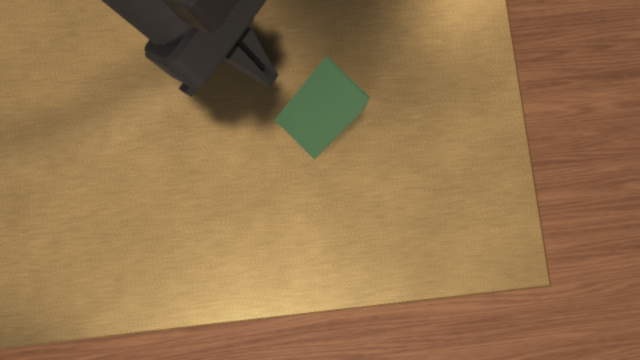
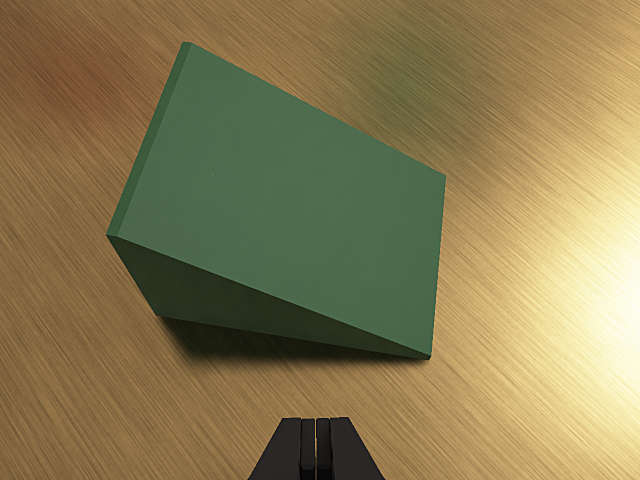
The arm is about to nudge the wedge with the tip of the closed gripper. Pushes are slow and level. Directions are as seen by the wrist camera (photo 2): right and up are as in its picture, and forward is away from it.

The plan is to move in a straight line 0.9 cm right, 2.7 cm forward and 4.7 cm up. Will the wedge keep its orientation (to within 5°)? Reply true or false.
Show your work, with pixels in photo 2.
The push goes from (315, 461) to (357, 204).
In photo 2, it goes mostly up.
The center of mass is at (269, 211). Projected to the push's height, it's at (270, 217).
The push's line passes right of the center of mass.
Pushing up, right of the center of mass, turns it counterclockwise.
Answer: false
